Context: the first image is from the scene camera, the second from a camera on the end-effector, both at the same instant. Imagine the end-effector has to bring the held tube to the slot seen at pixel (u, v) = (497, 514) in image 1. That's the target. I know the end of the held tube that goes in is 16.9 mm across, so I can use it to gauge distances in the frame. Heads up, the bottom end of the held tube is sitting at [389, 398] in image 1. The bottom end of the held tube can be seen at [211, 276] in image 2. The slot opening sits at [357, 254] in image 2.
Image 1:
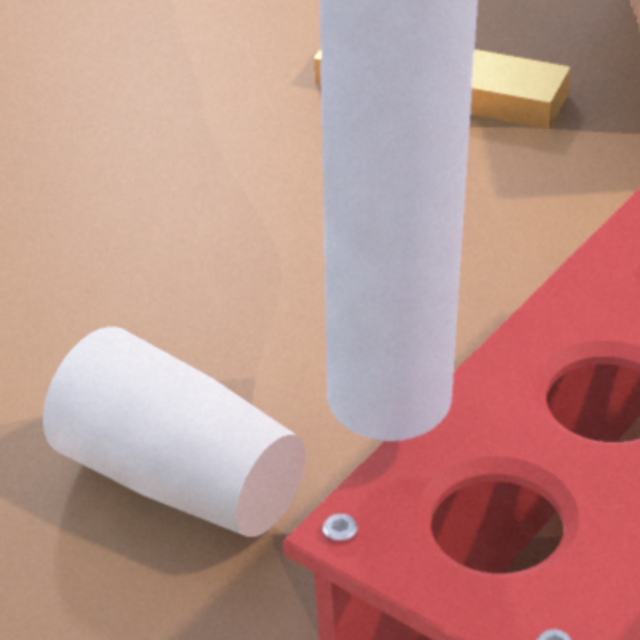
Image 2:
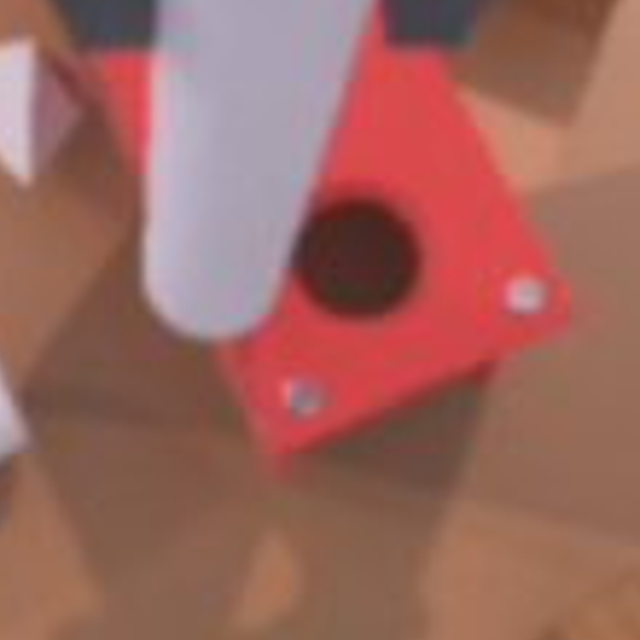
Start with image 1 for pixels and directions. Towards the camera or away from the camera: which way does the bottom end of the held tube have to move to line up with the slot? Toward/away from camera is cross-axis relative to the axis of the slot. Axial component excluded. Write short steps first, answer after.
Image 1: tip at [389, 398], slot at [497, 514]
Image 2: tip at [211, 276], slot at [357, 254]
Let g be the gap along the axis, d the offset away from image 1's camera, and s the offset to the right in image 1
s ≈ -14.6 mm
In image 1 it looks 14.9 mm out along the axis: 0.67 g + 0.74 d + 0.04 s = 14.9
In image 2 it looks -17.4 mm across the axis (right is positive): -0.96 d + 0.28 s = -17.4
Solving: g = 7.8 mm, d = 13.9 mm
Answer: Towards
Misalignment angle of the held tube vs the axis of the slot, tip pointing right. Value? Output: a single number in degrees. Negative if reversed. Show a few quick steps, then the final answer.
Tip at [389, 398]
50 mm back along its center line: [396, 99]
If it were straight, that would be at [381, 85]
The difference has a component of 15.4 px right
At about 8.78 px/mm, that's 15.4 / 8.78 = 1.8 mm
Its rear end leans asin(1.8 / 50) = 2° that way, so its tip points left
Answer: -2
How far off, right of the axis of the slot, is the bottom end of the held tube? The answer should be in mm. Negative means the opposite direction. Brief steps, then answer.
Tip at [389, 398], slot at [497, 514]
Gap along the axis ≈ 7.8 mm
Pushed straight in, it lands at [390, 439]
Its miss has a component of 107.7 px left
Scale that way ≈ 7.37 px/mm
Offset = 107.7 / 7.37 = 14.6 mm
Answer: -14.6
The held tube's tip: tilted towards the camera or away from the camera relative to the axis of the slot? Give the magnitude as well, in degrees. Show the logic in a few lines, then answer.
If it were straight, the held tube would be seen about 46° from end-on
It's seen about 43° from end-on
Its rear end leans 46 - 43 = 3° towards the camera, so its tip points away from the camera
Answer: 3° away
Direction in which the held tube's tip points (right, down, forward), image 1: [0.02, 0.68, 0.73]
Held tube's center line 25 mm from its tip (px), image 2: [222, 214]
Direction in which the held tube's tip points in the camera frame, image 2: [-0.10, 0.34, 0.94]
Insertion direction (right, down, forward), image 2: [-0.03, 0.34, 0.94]
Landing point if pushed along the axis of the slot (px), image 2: [212, 292]
